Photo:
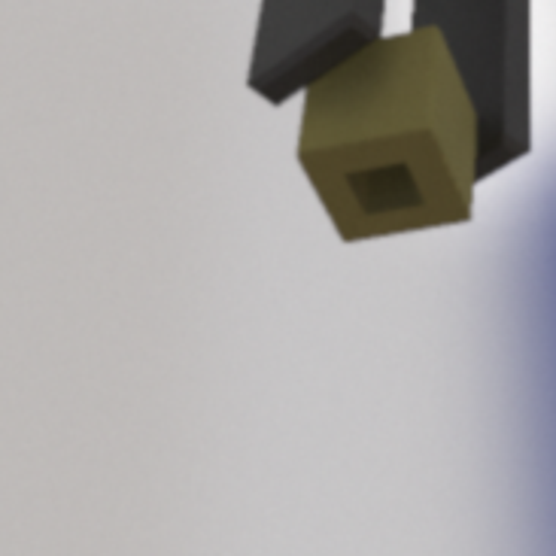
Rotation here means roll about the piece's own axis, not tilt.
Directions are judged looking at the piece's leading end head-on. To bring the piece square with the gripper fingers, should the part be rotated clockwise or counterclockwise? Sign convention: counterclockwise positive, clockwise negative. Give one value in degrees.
+25

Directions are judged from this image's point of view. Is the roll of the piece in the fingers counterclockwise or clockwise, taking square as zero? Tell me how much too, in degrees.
25° clockwise
